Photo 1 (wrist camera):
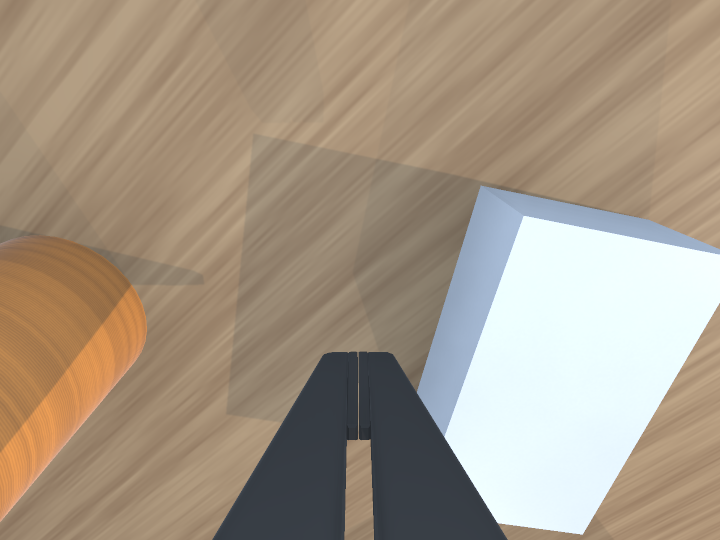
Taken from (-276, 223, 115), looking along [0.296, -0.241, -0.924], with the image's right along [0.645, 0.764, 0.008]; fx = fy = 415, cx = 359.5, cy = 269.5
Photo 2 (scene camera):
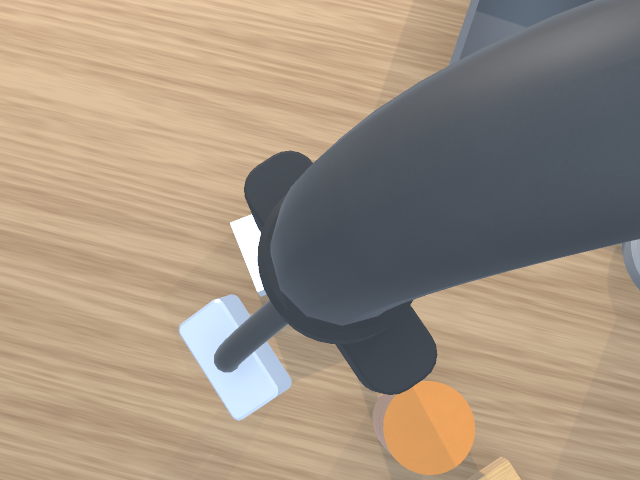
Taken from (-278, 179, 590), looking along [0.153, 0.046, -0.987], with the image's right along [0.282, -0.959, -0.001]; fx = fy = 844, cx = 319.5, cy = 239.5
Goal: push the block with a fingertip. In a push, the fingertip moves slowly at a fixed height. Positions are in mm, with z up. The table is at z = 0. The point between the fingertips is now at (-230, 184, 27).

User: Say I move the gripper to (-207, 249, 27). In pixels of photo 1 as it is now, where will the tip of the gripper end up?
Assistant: (640, 267)

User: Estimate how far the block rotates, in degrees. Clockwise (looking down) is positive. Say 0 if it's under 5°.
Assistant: 38

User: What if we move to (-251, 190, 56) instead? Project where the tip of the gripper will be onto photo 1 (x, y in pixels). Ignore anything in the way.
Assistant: (306, 357)

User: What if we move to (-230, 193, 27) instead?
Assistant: (384, 338)

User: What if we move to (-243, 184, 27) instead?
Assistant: (324, 324)

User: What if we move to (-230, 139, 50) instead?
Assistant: (206, 523)
